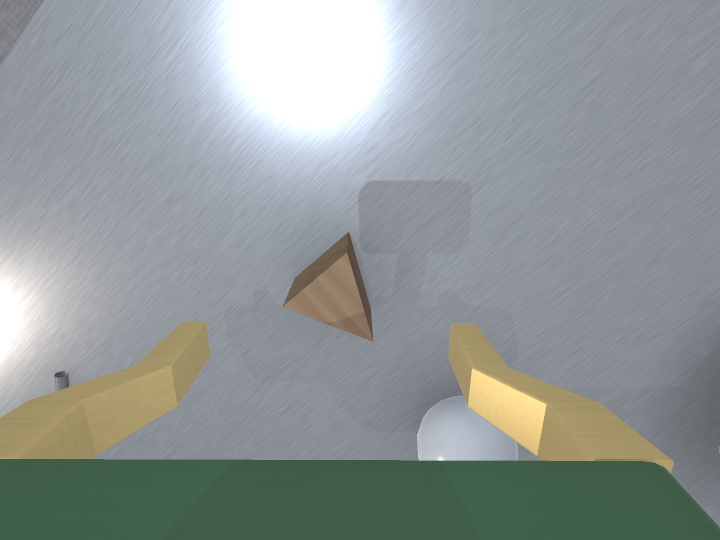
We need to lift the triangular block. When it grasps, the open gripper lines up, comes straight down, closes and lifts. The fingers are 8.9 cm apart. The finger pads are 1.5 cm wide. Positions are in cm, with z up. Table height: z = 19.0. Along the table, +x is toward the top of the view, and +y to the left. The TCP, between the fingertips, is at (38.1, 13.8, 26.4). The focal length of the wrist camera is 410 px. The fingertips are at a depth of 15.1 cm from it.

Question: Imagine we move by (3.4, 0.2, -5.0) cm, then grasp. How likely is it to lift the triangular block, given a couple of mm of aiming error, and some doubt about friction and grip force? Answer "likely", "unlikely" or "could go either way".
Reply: unlikely
